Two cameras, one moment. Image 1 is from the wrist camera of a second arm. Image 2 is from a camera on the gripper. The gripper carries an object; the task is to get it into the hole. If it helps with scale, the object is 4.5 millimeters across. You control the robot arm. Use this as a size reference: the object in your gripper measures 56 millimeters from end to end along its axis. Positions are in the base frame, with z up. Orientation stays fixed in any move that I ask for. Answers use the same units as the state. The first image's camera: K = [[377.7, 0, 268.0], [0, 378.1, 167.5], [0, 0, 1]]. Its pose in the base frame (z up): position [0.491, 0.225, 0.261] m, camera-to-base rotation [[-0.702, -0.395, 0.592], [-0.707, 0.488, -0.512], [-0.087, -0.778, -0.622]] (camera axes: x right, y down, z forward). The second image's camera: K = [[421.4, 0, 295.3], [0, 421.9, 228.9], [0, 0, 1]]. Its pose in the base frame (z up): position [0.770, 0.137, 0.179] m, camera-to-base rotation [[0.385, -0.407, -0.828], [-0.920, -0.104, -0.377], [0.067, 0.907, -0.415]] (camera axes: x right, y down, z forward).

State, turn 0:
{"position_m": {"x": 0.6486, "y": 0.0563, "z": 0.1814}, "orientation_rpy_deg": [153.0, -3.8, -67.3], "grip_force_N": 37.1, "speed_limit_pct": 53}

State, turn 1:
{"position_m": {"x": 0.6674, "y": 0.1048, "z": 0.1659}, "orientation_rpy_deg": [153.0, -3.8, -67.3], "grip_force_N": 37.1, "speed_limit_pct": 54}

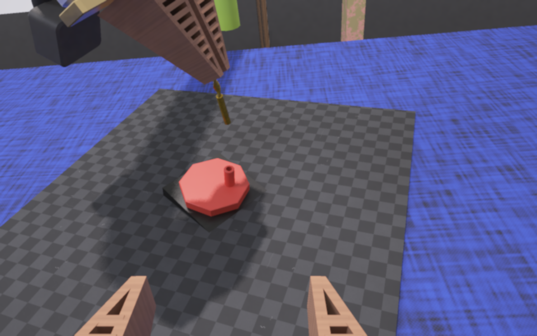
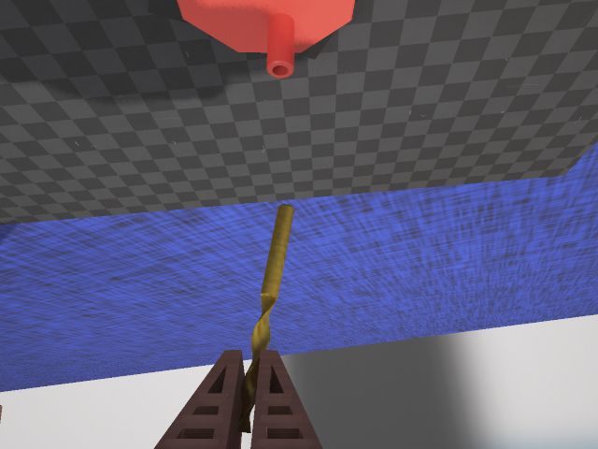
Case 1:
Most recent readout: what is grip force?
37.1 N
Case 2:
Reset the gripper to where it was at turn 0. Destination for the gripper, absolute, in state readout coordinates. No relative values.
{"x": 0.6486, "y": 0.0563, "z": 0.1814}
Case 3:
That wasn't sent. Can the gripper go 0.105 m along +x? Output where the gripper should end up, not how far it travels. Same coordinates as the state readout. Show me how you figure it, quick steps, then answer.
Now at {"x": 0.6674, "y": 0.1048, "z": 0.1659}
Move by {"x": 0.1050, "y": 0.0000, "z": 0.0000}
x: 0.6674 + 0.1050 = 0.7724
y: 0.1048 + 0.0000 = 0.1048
z: 0.1659 + 0.0000 = 0.1659
Final answer: {"x": 0.7724, "y": 0.1048, "z": 0.1659}
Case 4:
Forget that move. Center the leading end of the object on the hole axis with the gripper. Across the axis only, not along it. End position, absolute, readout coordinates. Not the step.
{"x": 0.6662, "y": 0.1067, "z": 0.1657}
